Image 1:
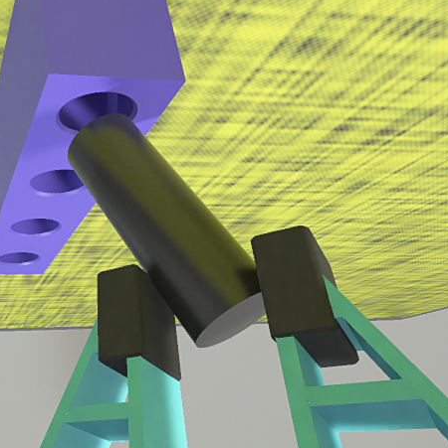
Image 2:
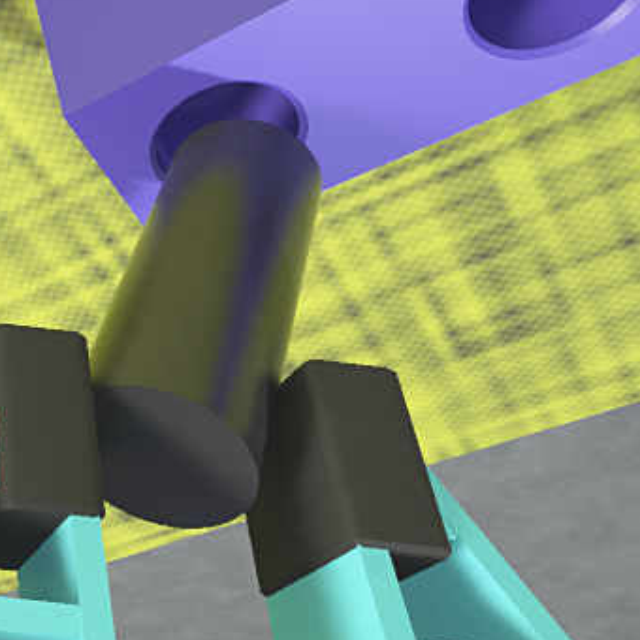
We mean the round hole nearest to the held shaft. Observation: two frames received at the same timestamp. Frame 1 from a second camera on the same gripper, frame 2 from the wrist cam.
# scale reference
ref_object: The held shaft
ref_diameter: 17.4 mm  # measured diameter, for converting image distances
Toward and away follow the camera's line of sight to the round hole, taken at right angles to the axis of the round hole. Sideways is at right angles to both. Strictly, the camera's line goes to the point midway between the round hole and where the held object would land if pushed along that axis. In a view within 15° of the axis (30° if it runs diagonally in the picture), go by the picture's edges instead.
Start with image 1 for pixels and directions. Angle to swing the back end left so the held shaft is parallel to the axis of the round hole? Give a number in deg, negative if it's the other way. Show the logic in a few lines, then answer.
Leading end at x=100, y=143
30 mm back along its center line: x=176, y=240
If it were straight, that would be at x=118, y=268
The difference has a component of 60.3 px right
At about 5.07 px/mm, that's 60.3 / 5.07 = 11.9 mm
Its back end leans asin(11.9 / 30) = 23° that way, so its leading end points left
=> +23
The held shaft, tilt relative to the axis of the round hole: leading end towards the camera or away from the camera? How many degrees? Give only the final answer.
11 degrees away
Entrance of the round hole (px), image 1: x=96, y=115
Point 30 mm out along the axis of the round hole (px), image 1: x=113, y=234
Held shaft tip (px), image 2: x=243, y=180
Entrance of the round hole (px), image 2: x=227, y=142
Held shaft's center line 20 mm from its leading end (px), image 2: x=213, y=274
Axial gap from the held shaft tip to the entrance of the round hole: 7.6 mm
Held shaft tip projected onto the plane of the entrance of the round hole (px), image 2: x=227, y=142
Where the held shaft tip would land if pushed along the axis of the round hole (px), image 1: x=96, y=115
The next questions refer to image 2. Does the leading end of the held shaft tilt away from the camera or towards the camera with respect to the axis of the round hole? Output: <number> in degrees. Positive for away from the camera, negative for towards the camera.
+17
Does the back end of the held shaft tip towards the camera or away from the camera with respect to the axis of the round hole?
Towards
